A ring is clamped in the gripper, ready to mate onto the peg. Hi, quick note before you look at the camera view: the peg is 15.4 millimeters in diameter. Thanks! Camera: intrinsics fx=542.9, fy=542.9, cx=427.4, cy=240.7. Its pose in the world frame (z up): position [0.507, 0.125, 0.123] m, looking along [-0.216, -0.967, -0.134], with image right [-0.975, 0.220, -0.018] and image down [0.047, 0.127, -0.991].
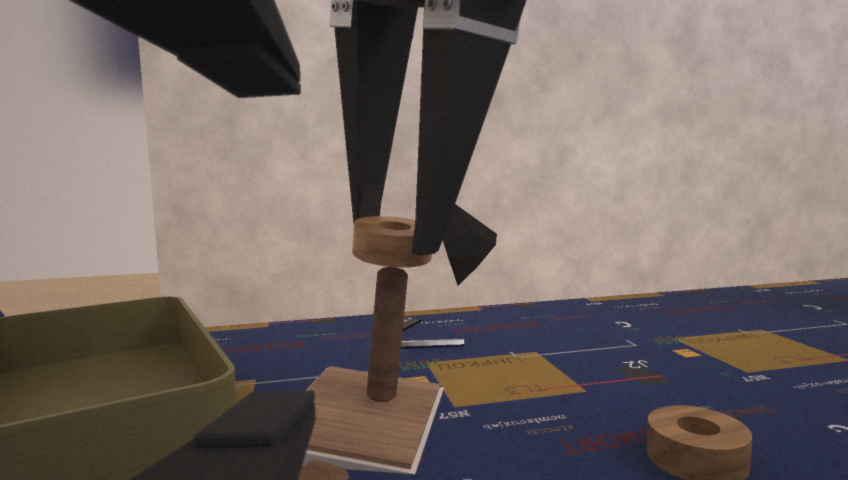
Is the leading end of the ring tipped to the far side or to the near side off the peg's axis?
far side

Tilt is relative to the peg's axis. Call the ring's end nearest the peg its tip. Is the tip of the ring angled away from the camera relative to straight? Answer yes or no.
yes

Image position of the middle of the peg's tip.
(393, 269)

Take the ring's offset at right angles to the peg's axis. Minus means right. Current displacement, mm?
1.2 mm

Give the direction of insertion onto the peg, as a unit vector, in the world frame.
[0.11, -0.05, -0.99]

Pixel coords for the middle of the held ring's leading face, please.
(391, 255)

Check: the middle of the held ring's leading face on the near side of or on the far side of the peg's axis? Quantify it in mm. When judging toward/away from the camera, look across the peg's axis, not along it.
Unclear from this view: probably between 11.0 mm to the near side and 1.0 mm to the near side. A closer look or another angle would help.

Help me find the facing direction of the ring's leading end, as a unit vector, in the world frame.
[0.09, -0.14, -0.99]

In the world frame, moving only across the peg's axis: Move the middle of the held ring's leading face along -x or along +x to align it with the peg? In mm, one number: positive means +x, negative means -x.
-2.0

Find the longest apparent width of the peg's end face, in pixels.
23 px

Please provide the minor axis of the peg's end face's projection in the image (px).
5 px

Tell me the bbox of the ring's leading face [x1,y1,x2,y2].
[352, 244, 431, 267]

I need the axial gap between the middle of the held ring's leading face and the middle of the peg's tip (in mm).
8.0 mm

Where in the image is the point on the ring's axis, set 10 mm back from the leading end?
(393, 235)

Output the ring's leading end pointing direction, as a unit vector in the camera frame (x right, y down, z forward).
[-0.11, 0.96, 0.25]
